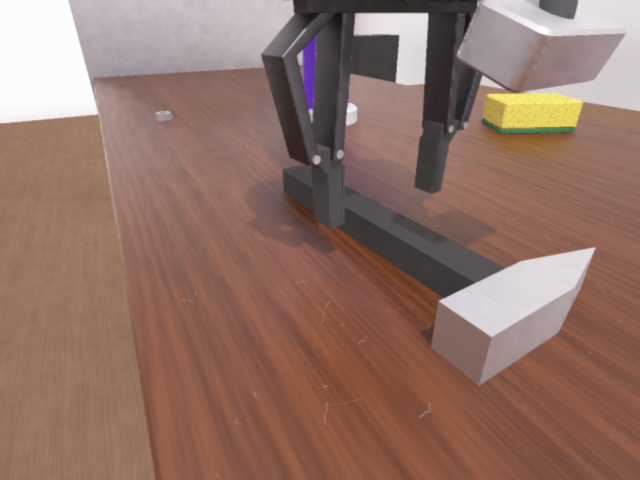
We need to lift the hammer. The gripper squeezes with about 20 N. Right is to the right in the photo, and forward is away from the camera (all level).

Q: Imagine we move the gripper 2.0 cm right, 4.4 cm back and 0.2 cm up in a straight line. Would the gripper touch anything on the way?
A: No
